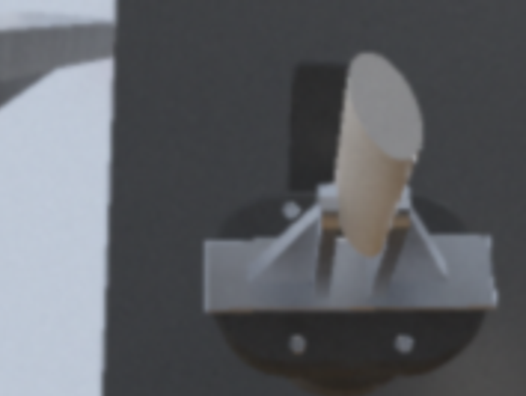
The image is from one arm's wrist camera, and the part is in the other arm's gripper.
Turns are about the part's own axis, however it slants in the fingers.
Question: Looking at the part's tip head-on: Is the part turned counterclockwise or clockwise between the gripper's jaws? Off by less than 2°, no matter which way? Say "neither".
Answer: counterclockwise
